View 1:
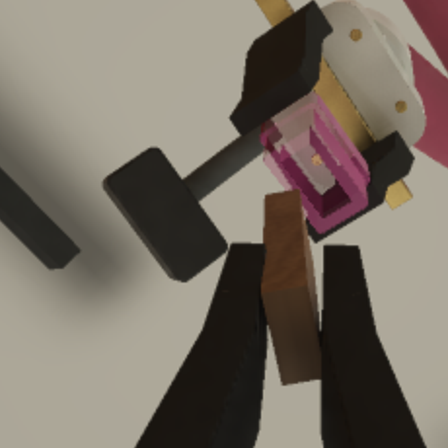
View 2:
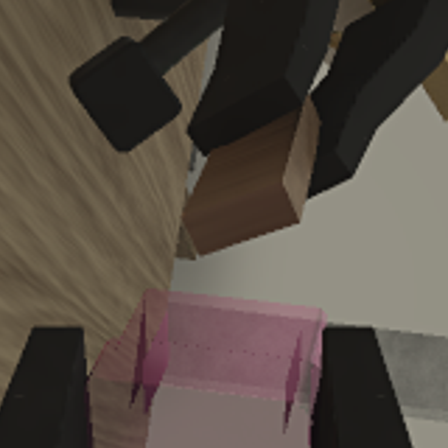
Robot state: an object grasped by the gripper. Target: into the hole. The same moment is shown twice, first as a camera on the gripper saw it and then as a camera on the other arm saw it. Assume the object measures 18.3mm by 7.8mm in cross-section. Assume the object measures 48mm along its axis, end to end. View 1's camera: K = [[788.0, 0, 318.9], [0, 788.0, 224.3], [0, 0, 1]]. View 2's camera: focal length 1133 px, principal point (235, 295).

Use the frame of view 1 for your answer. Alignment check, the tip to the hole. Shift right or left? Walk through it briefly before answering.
Tip at (289, 229), hole at (316, 182)
Gap along the axis ≈ 28.5 mm
Pushed straight in, it lands at (290, 177)
Its miss has a component of 25.7 px left
Scale that way ≈ 3.88 px/mm
Offset = 25.7 / 3.88 = 6.6 mm
Final answer: Right
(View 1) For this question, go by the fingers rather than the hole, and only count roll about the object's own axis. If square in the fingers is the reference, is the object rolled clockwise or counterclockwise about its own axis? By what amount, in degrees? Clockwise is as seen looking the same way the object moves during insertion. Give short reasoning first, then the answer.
Across its tip, its midline runs from (272, 232) to (306, 226)
Square in the fingers, that would run from (272, 229) to (306, 229)
So it's rolled about 11° counterclockwise
Final answer: Counterclockwise, 11 degrees
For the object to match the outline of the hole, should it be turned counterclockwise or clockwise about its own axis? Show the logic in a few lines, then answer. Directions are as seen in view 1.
Across its tip, its midline runs from (272, 232) to (306, 226)
Matched to the hole, that would run from (275, 238) to (303, 219)
So it's rolled about 24° clockwise
Final answer: Counterclockwise
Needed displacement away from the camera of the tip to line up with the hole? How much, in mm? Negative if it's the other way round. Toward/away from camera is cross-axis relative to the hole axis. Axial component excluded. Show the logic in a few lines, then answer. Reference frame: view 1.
View 1: tip at (289, 229), hole at (316, 182)
View 2: tip at (240, 219), hole at (233, 344)
Let g be the gap along the axis, d the offset away from view 1's camera, and s the offset to the right in view 1
s ≈ -6.6 mm
In view 1 it looks 10.3 mm out along the axis: 0.42 g + 0.91 d + 0.04 s = 10.3
In view 2 it looks 19.6 mm out along the axis: 0.6 g + 0.62 d - 0.51 s = 19.6
Solving: g = 28.8 mm, d = -1.7 mm
Final answer: 1.7
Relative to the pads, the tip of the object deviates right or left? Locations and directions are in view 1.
Left
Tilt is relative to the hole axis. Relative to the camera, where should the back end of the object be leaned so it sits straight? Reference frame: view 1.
Away from the camera
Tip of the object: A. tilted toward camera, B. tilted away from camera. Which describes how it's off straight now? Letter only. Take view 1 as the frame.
B
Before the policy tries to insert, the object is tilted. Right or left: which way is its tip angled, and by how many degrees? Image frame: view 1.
Left, 2 degrees
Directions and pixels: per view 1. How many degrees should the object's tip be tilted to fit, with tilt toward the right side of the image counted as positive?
2°
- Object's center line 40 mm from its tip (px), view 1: (293, 314)
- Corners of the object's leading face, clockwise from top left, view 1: (264, 194), (299, 188), (313, 262), (280, 268)
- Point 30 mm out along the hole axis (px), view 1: (319, 237)
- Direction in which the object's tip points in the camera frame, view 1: [-0.05, -0.38, 0.93]
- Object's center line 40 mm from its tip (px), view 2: (268, 137)
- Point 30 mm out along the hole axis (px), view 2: (270, 243)
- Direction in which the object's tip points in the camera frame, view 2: [-0.14, 0.46, -0.87]
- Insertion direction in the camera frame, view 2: [-0.20, 0.53, -0.82]
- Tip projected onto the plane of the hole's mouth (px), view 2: (200, 313)
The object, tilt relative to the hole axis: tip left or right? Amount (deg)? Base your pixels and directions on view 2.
Right, 2 degrees
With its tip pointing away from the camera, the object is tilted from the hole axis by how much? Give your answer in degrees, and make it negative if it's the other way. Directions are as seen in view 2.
-6
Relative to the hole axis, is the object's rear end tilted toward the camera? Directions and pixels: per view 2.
No
